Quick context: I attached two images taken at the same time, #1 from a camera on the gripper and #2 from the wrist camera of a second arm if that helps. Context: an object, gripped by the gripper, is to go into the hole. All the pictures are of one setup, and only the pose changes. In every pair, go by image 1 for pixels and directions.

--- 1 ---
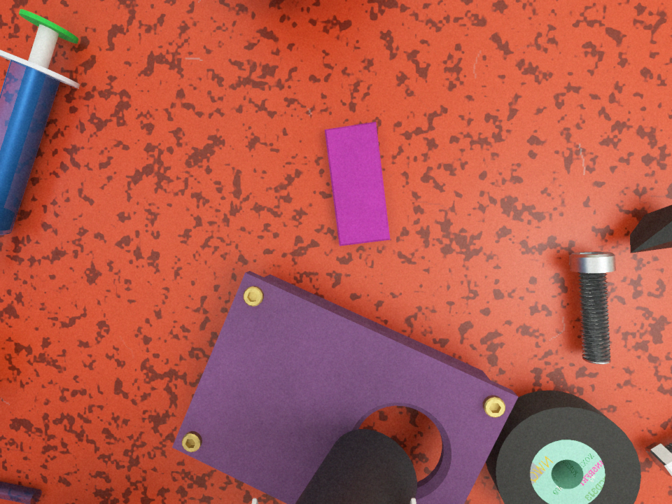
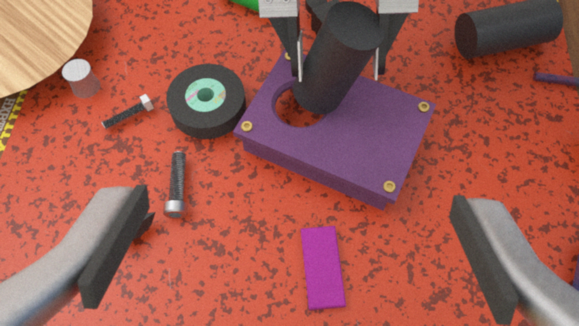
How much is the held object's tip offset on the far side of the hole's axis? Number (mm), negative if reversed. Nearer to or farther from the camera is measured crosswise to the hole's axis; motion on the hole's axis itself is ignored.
4
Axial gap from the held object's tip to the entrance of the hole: 4 mm

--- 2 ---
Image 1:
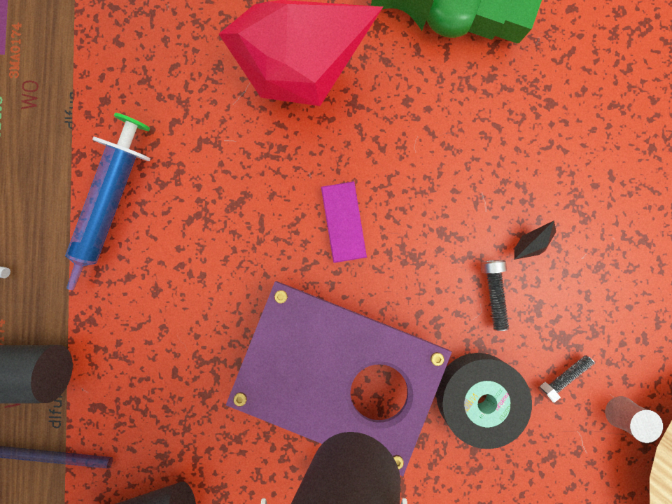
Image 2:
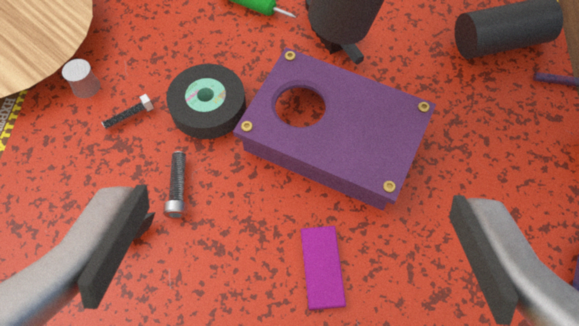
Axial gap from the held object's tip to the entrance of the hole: 65 mm

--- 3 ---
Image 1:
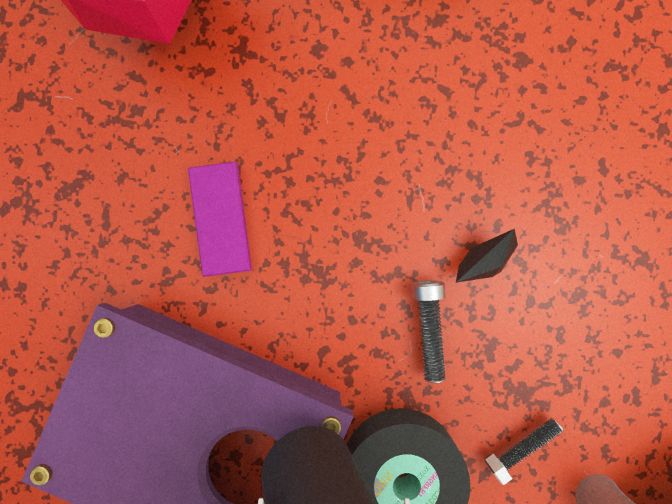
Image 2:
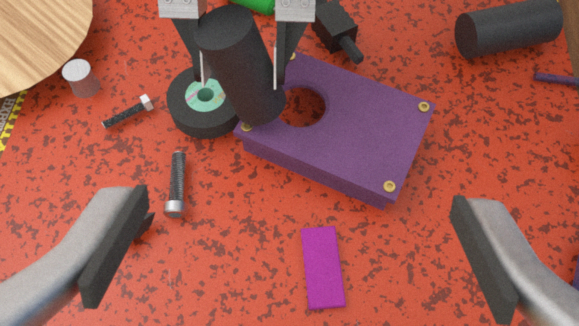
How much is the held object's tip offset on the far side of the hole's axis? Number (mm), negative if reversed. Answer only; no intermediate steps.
-12
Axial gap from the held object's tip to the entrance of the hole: 9 mm
